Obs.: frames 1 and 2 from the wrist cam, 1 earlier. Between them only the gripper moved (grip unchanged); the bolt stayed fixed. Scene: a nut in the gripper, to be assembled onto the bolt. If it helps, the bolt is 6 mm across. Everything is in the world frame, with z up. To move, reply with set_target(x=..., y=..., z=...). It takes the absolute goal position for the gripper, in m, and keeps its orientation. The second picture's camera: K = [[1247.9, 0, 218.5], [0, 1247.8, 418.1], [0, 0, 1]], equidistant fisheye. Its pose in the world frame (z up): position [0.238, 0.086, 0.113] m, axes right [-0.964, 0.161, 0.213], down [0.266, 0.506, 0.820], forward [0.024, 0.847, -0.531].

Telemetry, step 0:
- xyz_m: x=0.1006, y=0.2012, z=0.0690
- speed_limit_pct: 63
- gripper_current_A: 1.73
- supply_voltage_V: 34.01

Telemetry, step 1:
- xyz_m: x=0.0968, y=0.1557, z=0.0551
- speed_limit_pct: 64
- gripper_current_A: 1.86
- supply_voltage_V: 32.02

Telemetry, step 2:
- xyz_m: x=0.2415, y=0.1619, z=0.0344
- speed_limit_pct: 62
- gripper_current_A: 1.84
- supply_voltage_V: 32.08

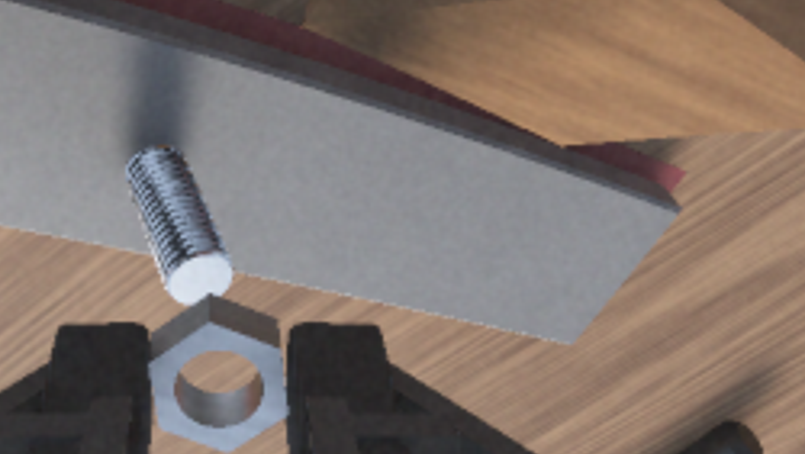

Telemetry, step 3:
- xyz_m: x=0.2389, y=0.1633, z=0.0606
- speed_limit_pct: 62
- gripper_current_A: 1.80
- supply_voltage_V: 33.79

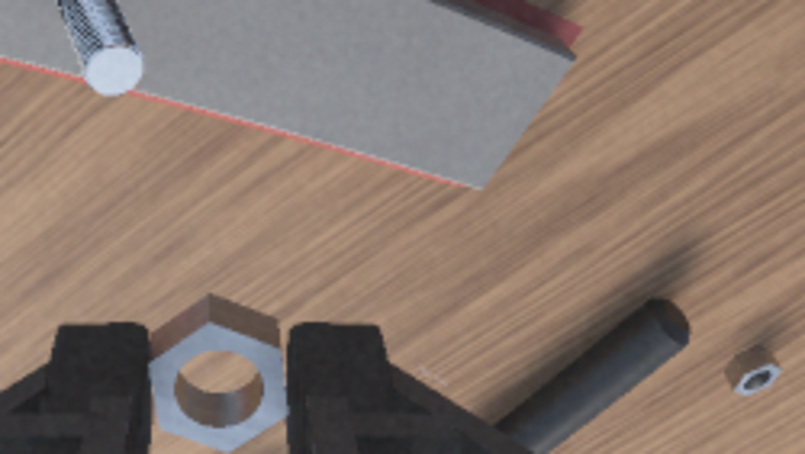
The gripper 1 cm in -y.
set_target(x=0.2389, y=0.1533, z=0.0606)

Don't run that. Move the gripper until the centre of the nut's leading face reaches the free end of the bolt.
set_target(x=0.2413, y=0.1643, z=0.0248)

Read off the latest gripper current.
1.80 A
